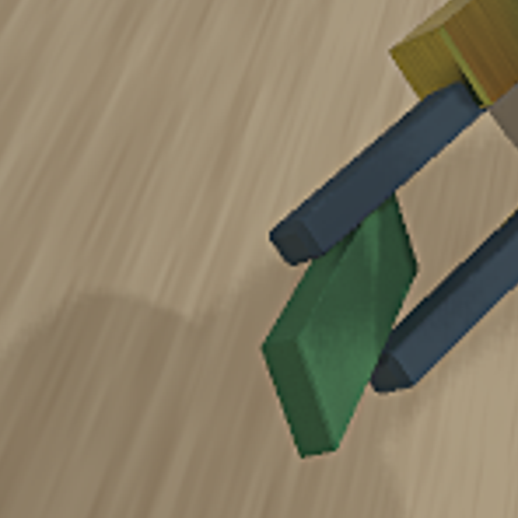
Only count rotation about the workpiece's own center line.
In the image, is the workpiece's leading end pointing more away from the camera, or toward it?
toward
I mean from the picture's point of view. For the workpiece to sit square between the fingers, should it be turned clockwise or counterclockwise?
counterclockwise
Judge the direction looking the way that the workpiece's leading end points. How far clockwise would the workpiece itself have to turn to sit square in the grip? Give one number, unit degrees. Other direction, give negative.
+16
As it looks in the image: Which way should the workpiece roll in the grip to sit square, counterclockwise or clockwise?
counterclockwise
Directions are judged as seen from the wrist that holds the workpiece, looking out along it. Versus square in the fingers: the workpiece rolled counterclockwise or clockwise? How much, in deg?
16 degrees counterclockwise
